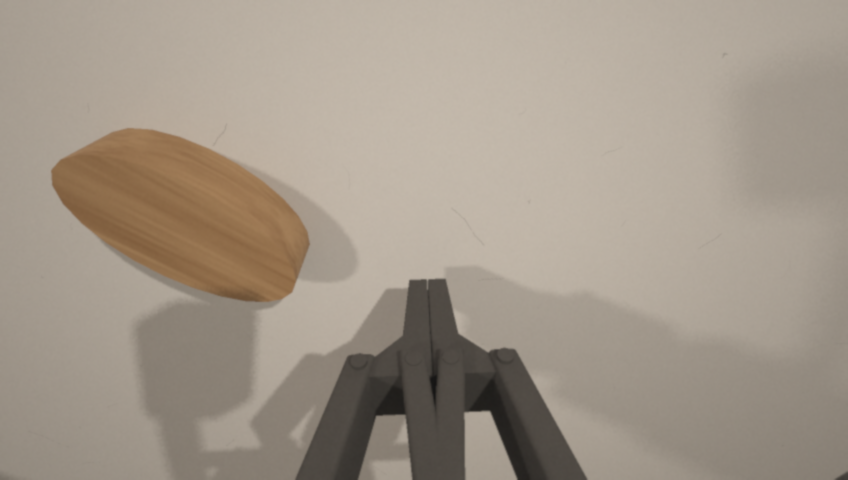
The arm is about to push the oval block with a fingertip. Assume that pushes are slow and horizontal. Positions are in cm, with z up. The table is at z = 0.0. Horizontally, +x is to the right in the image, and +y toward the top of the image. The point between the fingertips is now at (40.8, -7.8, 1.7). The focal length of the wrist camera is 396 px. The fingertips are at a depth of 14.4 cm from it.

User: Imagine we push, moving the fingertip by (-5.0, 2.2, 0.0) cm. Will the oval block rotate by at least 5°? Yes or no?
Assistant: No

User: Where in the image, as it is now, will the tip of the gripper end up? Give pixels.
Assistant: (276, 252)

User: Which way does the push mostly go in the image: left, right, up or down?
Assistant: left

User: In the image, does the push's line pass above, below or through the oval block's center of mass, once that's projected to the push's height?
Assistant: Through it
